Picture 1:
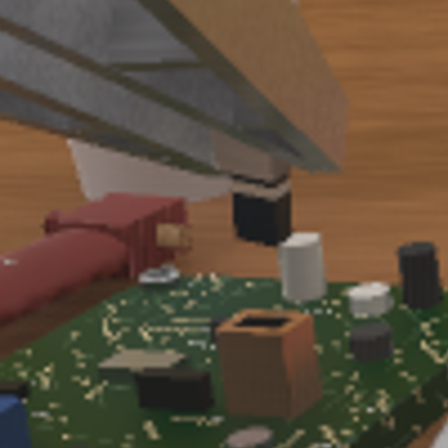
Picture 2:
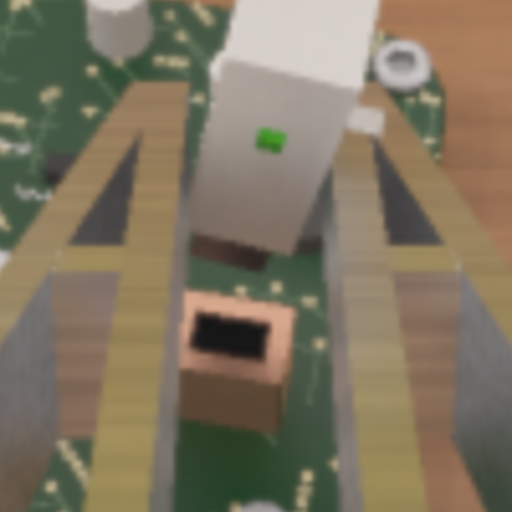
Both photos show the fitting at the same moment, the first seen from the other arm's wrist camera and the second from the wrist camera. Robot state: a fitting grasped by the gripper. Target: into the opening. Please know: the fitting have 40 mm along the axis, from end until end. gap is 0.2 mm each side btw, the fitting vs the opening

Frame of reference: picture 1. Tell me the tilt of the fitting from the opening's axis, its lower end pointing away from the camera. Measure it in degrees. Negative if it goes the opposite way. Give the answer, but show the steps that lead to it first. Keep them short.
Lower end at (263, 238)
10 mm back along its center line: (259, 169)
If it were straight, that would be at (253, 166)
The difference has a component of 3.3 px closer to the camera
At about 2.04 px/mm, that's 3.3 / 2.04 = 1.6 mm
Its back end leans asin(1.6 / 10) = 9° that way, so its lower end points farther from the camera
Final answer: 9
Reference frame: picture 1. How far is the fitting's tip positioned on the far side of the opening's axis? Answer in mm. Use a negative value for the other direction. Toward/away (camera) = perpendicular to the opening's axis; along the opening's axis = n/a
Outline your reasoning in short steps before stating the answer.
Picture 1: lower end at (263, 238), opening at (263, 321)
Picture 2: lower end at (229, 247), opening at (229, 336)
Let g be the gap along the axis, d the offset away from picture 1's camera, and s the offset to the right in picture 1
s ≈ 1.6 mm
In picture 1 it looks 10.9 mm out along the axis: 0.94 g + 0.33 d = 10.9
In picture 2 it looks 7.6 mm out along the axis: 0.42 g + 0.83 d + 0.36 s = 7.6
Solving: g = 10.5 mm, d = 3.2 mm
Final answer: 3.2
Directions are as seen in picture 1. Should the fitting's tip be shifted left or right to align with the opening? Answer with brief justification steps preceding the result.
Lower end at (263, 238), opening at (263, 321)
Gap along the axis ≈ 10.5 mm
Pushed straight in, it lands at (274, 312)
Its miss has a component of 12.1 px right
Scale that way ≈ 7.74 px/mm
Offset = 12.1 / 7.74 = 1.6 mm
Final answer: left
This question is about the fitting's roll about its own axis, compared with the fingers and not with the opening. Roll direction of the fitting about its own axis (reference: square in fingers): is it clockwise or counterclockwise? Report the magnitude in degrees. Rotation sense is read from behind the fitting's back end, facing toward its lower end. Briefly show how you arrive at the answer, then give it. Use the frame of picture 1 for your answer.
Across its lower end, its midline runs from (242, 233) to (285, 242)
Square in the fingers, that would run from (240, 235) to (287, 240)
So it's rolled about 11° clockwise
Final answer: 11° clockwise
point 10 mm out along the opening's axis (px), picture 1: (253, 250)
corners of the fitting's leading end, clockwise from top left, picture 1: (234, 239), (250, 228), (292, 237), (277, 248)
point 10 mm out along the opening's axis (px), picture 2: (228, 285)
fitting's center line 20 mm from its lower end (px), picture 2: (261, 151)
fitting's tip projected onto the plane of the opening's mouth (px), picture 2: (230, 301)
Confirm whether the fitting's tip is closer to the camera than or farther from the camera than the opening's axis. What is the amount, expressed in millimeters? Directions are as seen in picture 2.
3.5 mm farther
